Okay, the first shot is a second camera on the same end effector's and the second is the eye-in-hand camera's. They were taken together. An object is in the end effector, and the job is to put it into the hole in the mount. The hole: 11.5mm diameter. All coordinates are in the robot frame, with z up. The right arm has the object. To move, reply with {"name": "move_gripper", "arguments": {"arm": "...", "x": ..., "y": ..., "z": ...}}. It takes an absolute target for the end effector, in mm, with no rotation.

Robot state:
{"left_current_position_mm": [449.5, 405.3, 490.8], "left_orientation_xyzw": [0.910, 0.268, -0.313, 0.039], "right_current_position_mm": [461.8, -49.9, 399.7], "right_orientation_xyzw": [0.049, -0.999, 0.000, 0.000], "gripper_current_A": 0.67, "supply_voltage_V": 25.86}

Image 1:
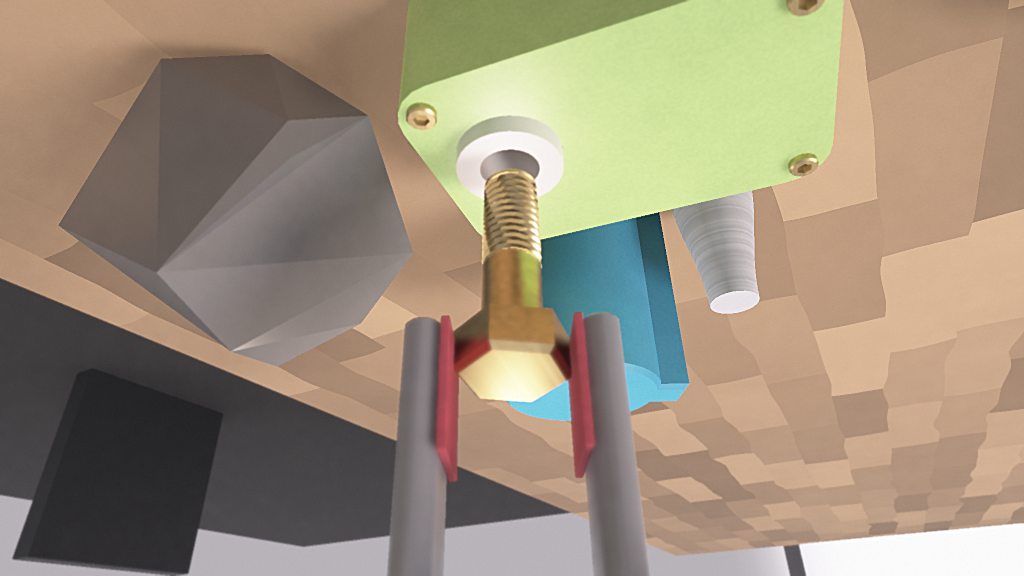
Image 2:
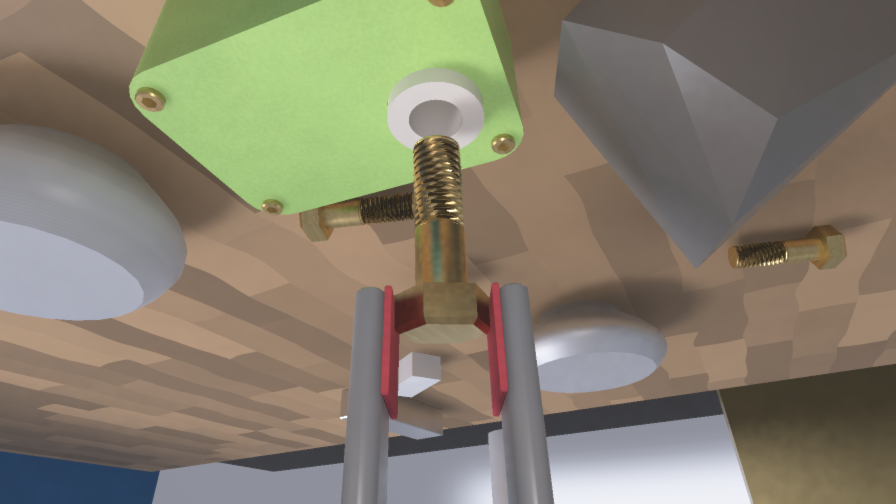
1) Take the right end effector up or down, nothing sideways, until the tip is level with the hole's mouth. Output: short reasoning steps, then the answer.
Now at [461.8, -49.9, 399.7]
Move by [0.0, 0.0, -5.9]
x: 461.8 + 0.0 = 461.8
y: -49.9 + 0.0 = -49.9
z: 399.7 - 5.9 = 393.8
=> {"name": "move_gripper", "arguments": {"arm": "right", "x": 461.8, "y": -49.9, "z": 393.8}}
